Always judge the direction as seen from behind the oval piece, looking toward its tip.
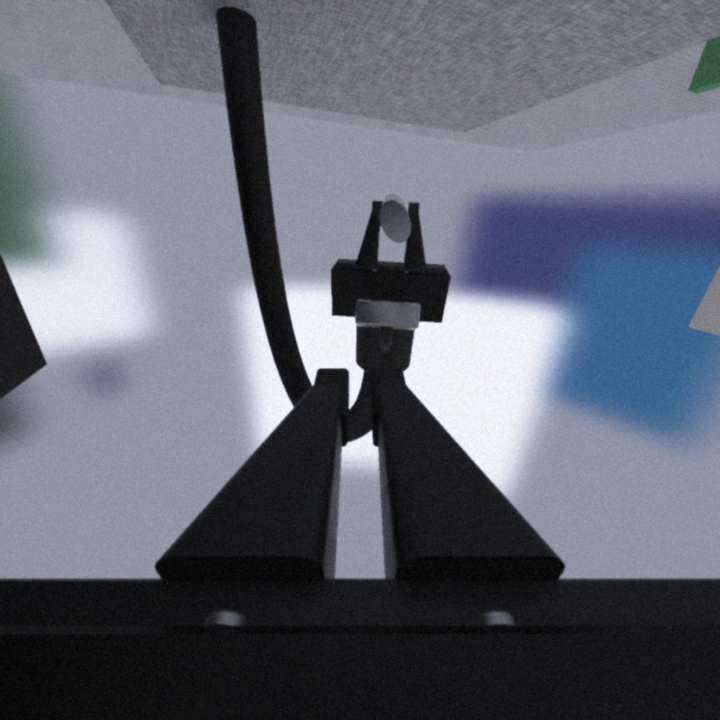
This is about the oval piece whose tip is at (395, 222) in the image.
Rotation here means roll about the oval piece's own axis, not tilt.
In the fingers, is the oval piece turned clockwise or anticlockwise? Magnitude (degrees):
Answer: Clockwise, 30 degrees
